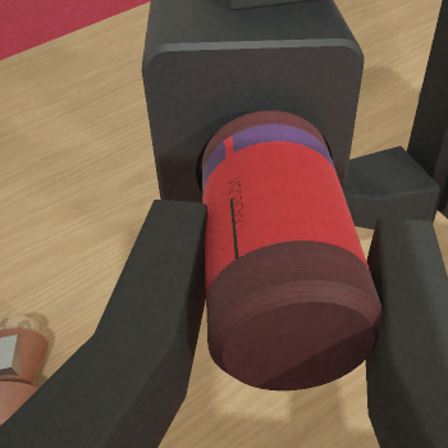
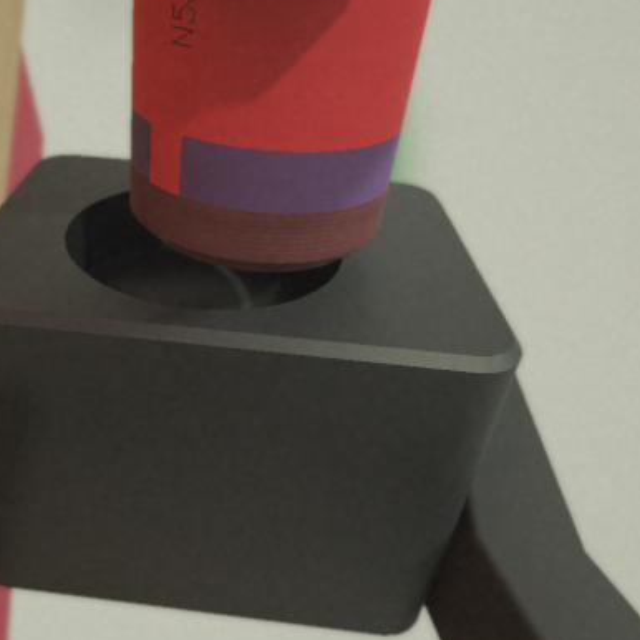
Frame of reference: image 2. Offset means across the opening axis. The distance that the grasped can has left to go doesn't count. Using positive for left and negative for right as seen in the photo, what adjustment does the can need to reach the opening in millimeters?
+5.0 mm

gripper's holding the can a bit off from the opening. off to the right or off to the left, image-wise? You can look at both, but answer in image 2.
to the right

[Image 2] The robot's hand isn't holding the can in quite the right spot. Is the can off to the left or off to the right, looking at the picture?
It's off to the right.
